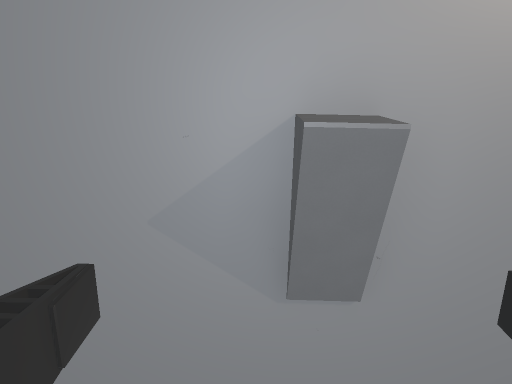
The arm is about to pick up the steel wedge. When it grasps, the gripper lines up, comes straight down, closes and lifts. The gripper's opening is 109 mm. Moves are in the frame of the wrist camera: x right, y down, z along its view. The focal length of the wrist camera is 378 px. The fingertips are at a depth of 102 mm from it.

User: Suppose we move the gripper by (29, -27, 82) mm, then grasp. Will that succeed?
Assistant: Yes.
